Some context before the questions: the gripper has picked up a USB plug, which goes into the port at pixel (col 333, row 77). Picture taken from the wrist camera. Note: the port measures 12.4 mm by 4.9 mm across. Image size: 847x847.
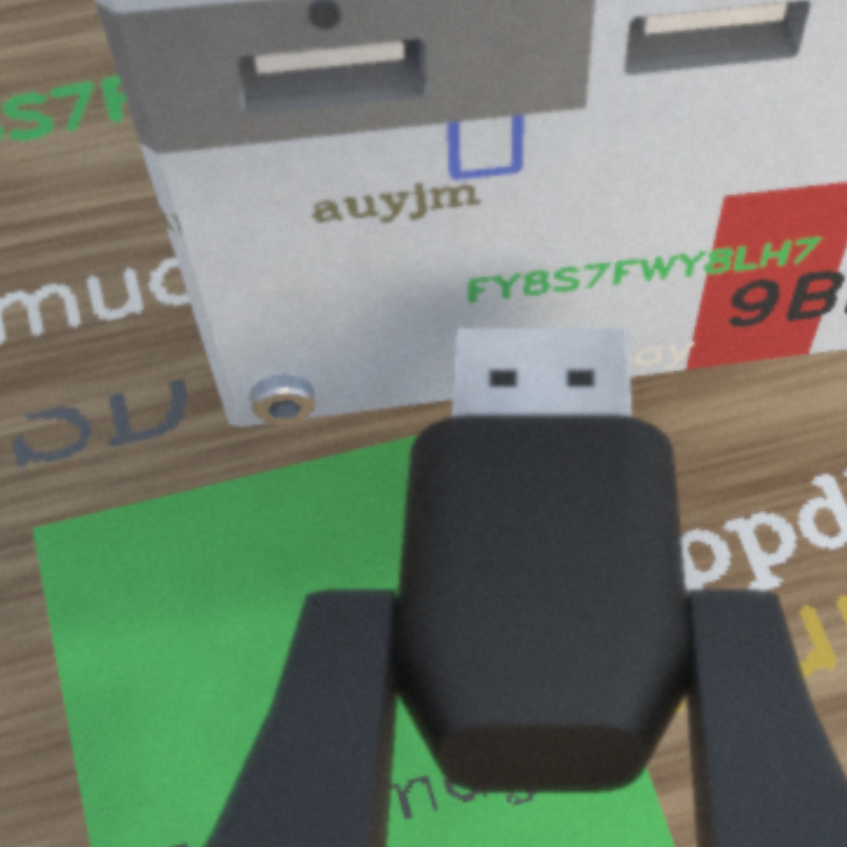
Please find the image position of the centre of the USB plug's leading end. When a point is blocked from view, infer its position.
(541, 351)

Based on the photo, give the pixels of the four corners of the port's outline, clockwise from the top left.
(231, 57), (425, 38), (428, 96), (244, 115)

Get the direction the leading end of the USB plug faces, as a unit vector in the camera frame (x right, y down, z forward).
[0.00, -0.78, 0.63]

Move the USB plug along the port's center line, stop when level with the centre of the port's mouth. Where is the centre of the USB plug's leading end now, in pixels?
(511, 205)

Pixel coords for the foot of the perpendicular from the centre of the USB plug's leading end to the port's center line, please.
(357, 239)

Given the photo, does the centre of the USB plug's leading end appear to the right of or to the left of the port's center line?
right

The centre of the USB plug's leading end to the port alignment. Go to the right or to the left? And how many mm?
11 mm left

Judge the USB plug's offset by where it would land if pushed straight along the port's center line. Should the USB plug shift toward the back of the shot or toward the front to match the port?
Toward the front

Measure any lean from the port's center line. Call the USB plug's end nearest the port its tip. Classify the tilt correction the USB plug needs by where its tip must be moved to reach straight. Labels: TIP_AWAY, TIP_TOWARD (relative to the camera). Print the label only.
TIP_TOWARD

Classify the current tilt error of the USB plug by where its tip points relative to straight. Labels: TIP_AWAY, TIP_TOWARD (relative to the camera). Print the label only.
TIP_AWAY
